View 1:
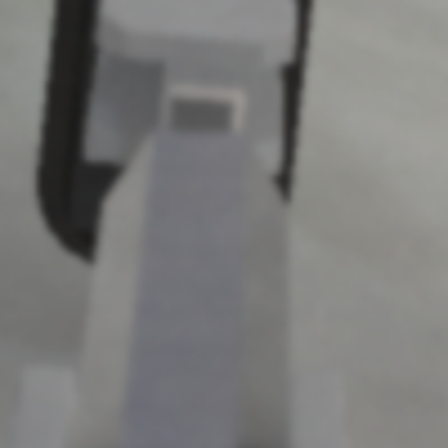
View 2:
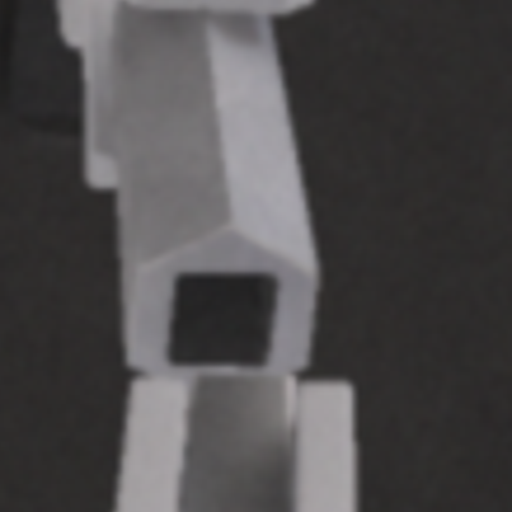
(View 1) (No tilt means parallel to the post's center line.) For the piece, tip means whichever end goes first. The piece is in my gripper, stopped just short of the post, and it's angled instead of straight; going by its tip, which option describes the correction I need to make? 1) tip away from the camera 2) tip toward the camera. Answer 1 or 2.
1

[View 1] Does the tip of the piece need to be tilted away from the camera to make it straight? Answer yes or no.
yes

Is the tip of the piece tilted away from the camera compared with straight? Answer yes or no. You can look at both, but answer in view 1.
no

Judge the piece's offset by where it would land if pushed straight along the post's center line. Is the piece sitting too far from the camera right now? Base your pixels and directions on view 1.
Yes

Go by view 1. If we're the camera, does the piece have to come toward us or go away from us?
toward us

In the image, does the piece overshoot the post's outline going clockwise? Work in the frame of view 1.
No.

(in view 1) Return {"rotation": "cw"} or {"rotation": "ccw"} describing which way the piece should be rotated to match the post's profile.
{"rotation": "cw"}
